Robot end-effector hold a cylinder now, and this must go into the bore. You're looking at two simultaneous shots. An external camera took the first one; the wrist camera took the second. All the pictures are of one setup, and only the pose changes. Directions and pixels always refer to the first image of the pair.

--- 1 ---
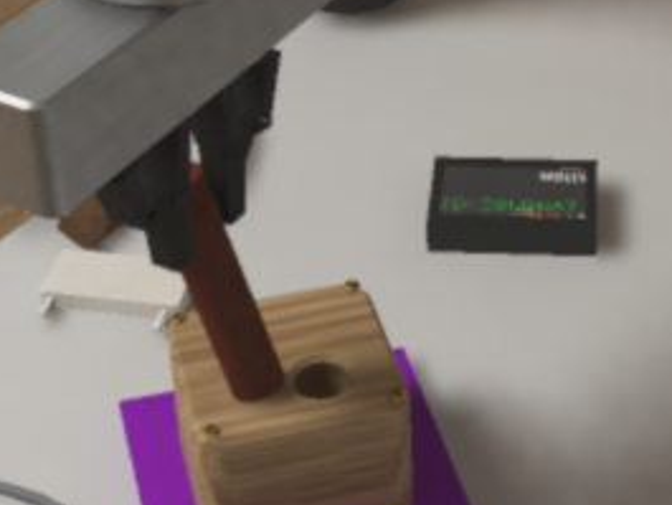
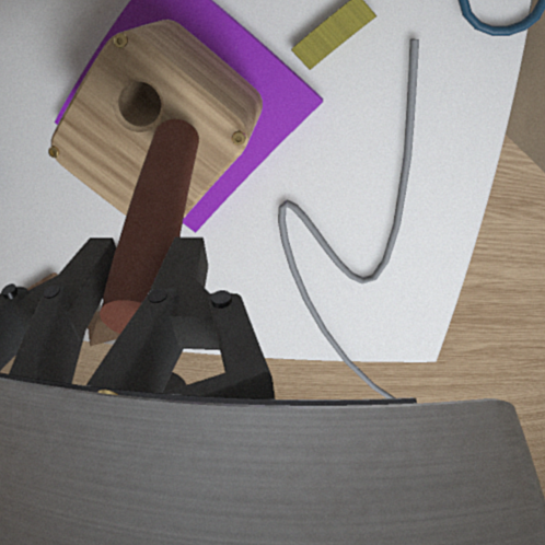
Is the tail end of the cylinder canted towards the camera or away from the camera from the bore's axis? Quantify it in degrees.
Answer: away, 4 degrees

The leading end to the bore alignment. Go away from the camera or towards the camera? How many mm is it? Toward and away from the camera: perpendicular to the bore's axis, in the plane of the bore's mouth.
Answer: away, 4.2 mm

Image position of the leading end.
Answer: (258, 383)

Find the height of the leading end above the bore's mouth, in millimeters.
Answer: 2.6 mm

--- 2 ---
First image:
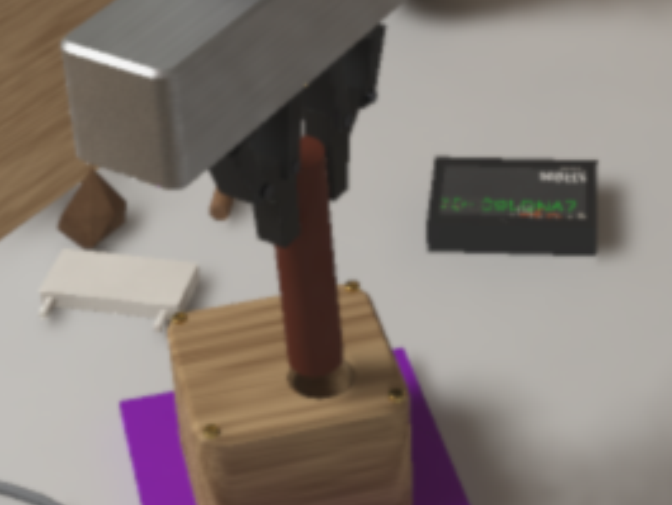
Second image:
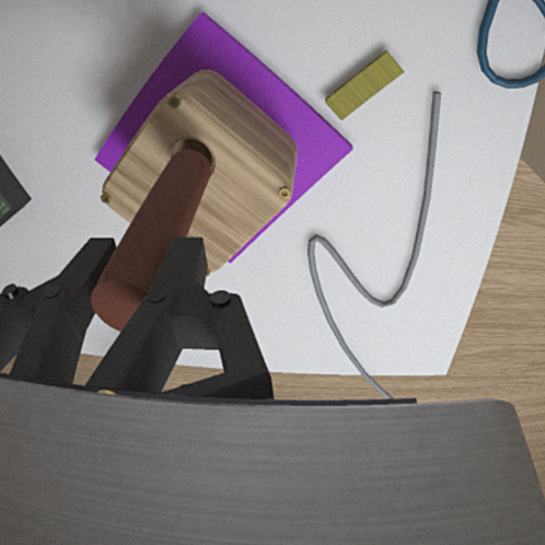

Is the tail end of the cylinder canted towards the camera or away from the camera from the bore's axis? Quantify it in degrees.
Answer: towards, 2 degrees

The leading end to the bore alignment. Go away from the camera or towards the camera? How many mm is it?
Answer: away, 1.9 mm

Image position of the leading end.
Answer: (315, 357)

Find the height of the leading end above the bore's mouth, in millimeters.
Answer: 10.0 mm
